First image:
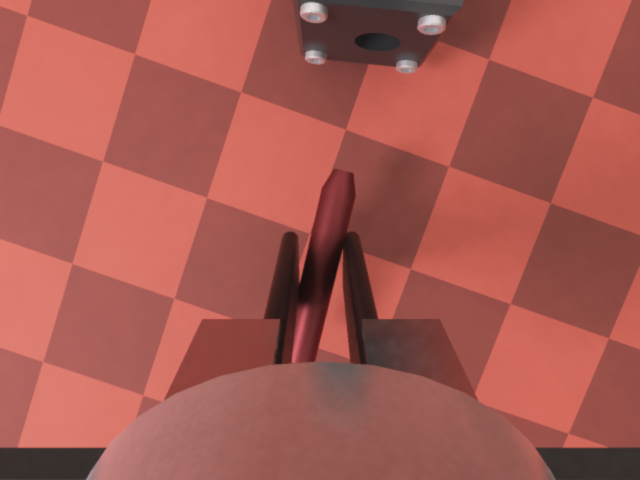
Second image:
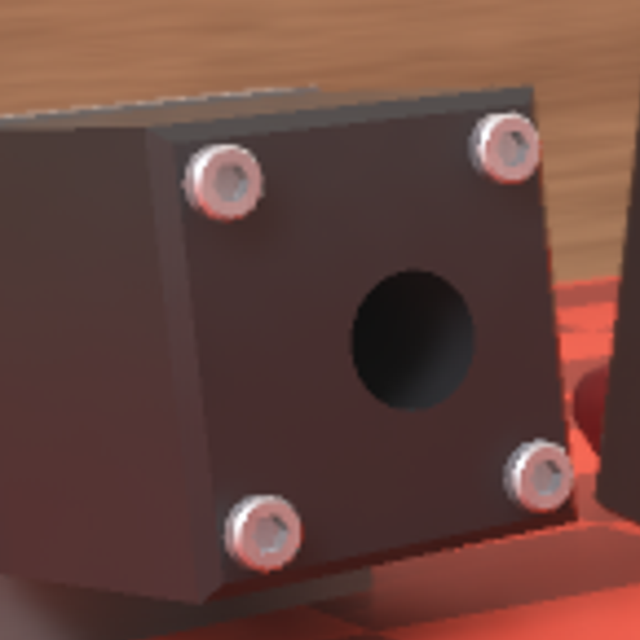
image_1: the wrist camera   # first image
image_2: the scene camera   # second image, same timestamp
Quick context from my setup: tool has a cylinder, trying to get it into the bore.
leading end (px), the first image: (343, 170)
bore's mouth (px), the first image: (377, 42)
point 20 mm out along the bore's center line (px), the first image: (369, 114)
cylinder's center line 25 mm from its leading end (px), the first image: (324, 251)
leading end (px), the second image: (603, 402)
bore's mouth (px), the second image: (413, 340)
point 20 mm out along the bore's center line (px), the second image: (541, 347)
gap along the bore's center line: 36.2 mm
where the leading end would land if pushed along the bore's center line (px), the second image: (364, 385)
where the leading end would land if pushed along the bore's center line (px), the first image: (356, 44)

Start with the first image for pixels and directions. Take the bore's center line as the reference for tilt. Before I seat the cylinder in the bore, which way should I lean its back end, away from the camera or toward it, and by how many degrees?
Toward the camera, by 4 degrees.

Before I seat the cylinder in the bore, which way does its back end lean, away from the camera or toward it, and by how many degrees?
Away from the camera, by 4 degrees.

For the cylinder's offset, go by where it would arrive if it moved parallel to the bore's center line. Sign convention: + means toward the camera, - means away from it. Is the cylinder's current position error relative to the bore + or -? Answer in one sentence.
The error is -.

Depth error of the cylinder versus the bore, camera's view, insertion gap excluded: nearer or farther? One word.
farther

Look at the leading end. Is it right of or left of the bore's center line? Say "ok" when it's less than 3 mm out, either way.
left

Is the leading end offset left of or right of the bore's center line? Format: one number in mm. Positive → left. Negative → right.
5.8

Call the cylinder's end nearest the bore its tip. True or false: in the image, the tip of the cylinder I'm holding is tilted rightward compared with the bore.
True

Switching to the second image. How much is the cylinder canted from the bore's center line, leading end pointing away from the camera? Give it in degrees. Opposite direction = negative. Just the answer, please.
6

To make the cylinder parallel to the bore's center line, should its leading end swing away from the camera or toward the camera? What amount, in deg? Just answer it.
toward, 6°
